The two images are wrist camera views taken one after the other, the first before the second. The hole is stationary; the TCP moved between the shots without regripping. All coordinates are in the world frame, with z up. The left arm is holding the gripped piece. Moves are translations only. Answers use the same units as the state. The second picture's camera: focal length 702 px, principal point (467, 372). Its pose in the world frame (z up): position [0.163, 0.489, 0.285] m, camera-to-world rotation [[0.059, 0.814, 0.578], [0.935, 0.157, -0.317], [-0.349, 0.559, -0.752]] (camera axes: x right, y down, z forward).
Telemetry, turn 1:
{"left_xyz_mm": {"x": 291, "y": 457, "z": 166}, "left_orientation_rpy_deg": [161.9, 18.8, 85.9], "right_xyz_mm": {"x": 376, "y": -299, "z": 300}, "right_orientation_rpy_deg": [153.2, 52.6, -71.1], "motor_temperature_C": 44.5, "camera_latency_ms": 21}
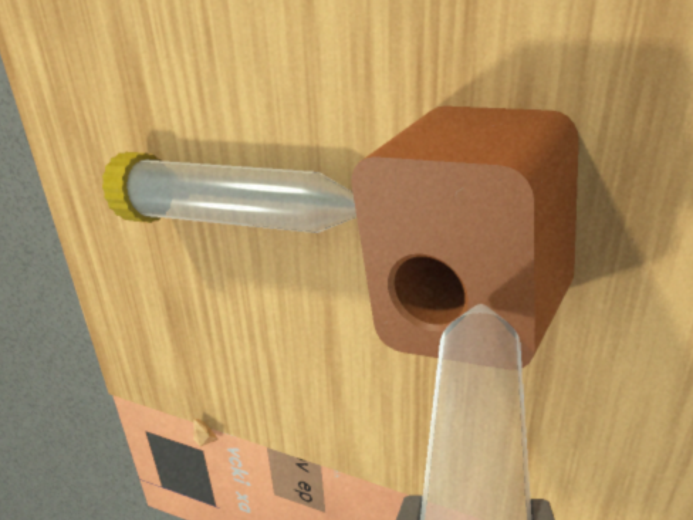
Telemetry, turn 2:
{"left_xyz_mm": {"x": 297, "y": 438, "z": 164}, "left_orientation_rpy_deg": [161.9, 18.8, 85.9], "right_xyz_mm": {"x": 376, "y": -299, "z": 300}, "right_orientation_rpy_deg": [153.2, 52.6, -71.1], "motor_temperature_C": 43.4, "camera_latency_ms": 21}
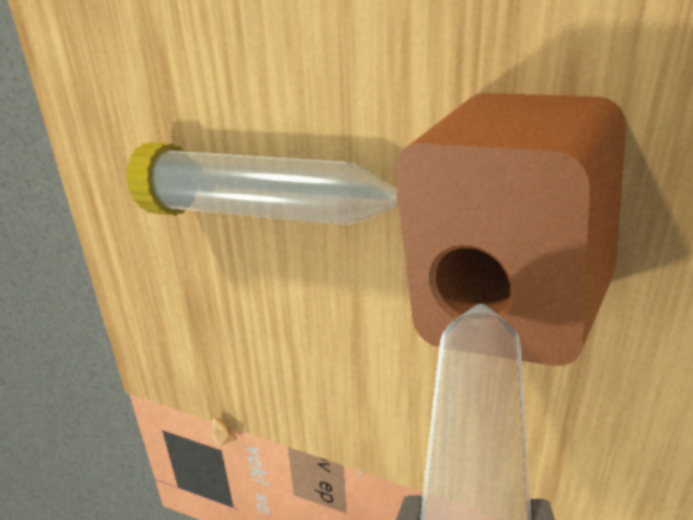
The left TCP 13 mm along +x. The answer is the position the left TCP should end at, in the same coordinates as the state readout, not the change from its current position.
{"x": 310, "y": 438, "z": 164}
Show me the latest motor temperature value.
43.4 C
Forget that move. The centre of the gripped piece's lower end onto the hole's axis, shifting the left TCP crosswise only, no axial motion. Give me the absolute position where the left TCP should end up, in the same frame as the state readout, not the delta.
{"x": 289, "y": 433, "z": 164}
